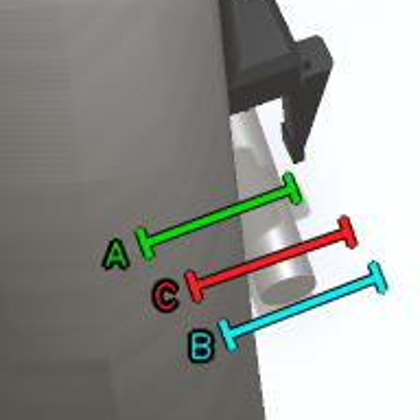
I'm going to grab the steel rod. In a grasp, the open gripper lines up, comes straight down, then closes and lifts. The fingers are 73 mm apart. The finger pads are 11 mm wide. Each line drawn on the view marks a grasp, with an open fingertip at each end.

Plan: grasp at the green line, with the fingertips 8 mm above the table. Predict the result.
It's held firmly, and lifts cleanly.
